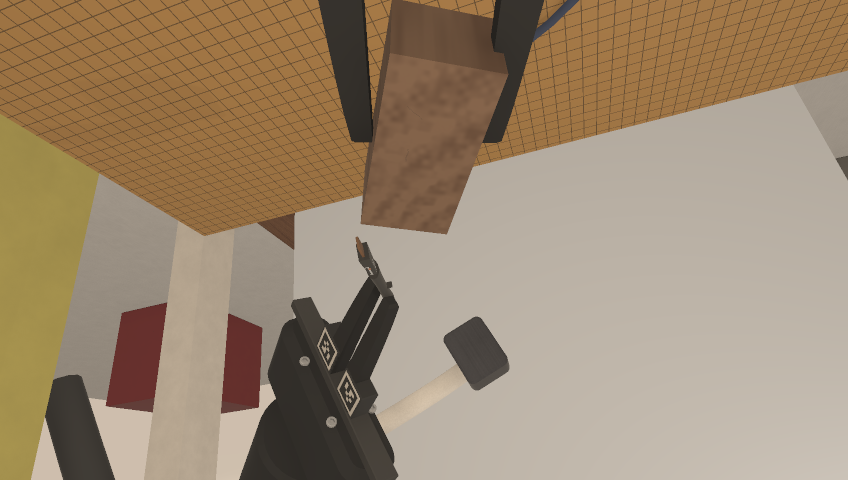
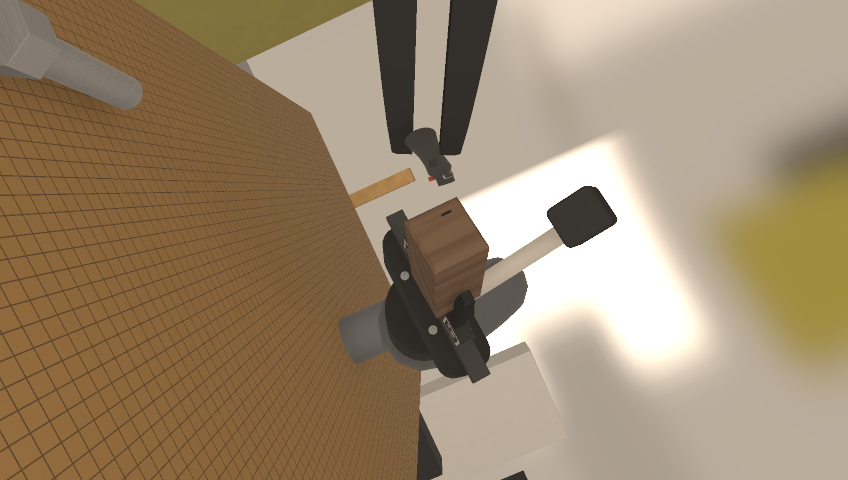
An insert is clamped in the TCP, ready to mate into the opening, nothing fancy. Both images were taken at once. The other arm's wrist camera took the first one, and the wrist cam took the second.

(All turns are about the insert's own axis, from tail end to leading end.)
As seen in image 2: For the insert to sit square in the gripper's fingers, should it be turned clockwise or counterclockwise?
Clockwise
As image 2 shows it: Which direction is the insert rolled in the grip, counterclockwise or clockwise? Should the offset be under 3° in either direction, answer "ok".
Counterclockwise
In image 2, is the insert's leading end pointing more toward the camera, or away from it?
Away
